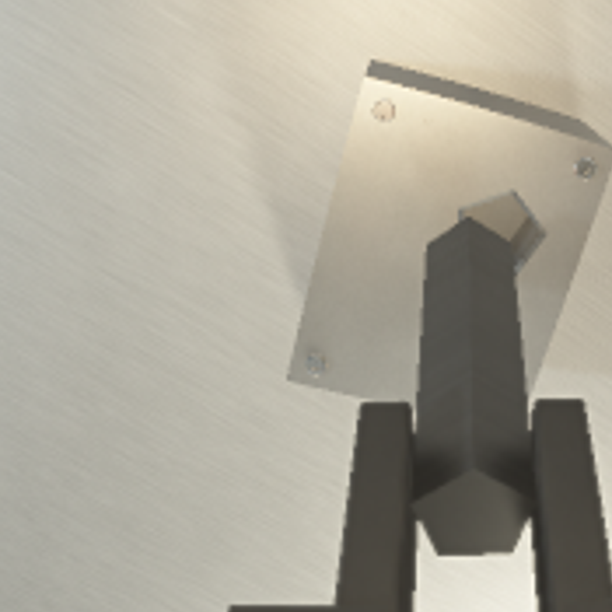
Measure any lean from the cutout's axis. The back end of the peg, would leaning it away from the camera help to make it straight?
No

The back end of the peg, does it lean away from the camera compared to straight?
Yes

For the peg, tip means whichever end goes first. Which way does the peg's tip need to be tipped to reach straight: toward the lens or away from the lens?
Away from the lens, by 10°.

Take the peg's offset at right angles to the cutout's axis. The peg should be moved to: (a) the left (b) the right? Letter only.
b

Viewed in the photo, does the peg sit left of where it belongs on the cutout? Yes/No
Yes

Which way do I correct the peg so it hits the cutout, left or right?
right

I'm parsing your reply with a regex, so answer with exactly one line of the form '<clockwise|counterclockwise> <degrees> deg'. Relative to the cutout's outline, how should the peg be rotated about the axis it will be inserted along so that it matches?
clockwise 18 deg

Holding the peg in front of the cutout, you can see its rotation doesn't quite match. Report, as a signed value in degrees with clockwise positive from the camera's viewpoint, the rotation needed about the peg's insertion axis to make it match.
+18 degrees

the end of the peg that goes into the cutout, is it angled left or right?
right

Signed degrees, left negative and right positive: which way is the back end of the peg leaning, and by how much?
-6°
